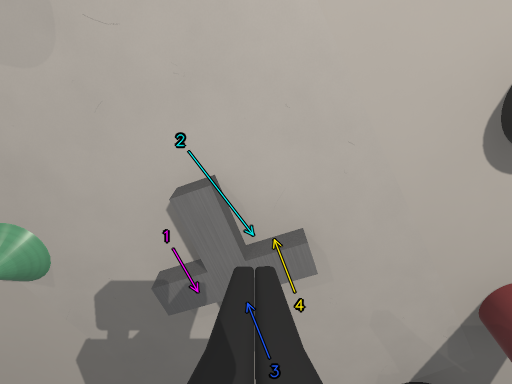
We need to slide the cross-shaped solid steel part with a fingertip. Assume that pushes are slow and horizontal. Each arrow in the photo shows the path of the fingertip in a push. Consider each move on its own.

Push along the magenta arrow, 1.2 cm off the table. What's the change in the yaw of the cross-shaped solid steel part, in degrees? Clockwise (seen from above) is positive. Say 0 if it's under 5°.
-22

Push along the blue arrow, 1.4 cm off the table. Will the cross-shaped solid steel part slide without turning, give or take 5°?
Yes.
